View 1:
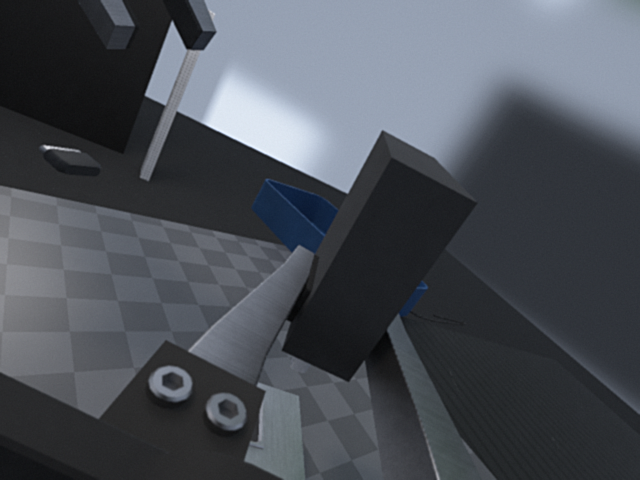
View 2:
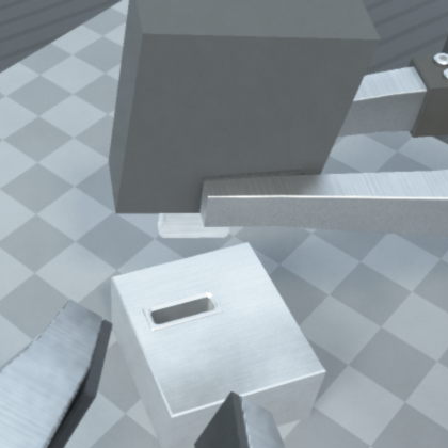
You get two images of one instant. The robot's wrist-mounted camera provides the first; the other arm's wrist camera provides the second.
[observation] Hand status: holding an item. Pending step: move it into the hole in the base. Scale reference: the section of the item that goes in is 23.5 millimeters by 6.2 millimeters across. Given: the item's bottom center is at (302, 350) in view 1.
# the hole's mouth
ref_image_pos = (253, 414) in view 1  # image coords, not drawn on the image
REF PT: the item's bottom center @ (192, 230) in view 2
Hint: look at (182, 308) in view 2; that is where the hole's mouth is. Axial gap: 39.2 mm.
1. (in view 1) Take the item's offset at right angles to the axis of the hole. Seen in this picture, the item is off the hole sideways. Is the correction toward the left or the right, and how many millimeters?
Toward the left, 2 mm

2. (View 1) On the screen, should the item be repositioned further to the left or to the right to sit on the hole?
It should be repositioned further to the left.

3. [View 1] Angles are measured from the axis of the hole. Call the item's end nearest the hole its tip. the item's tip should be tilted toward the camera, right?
yes

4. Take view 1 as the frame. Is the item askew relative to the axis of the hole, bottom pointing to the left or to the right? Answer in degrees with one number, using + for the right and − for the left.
2

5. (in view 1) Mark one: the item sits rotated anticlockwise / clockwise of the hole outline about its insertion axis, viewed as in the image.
clockwise

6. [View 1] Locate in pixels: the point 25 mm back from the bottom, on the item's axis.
(331, 302)

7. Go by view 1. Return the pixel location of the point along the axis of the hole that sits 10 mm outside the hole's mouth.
(264, 397)

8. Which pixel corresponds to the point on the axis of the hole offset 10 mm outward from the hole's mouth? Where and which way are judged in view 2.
(184, 291)

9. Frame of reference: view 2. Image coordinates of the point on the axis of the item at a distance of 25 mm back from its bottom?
(207, 176)

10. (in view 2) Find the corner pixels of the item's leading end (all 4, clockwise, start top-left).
(158, 224), (224, 223), (227, 237), (160, 238)

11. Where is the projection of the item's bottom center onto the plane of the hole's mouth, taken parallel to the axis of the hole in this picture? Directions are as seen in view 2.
(184, 304)

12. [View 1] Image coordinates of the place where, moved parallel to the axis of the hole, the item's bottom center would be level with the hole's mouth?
(257, 417)
